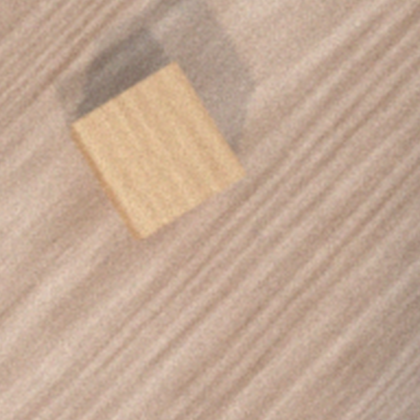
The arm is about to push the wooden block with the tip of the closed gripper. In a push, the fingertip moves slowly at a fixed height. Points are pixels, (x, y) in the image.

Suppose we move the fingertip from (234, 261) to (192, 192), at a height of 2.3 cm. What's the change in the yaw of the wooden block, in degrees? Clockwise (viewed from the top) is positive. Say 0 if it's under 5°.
0
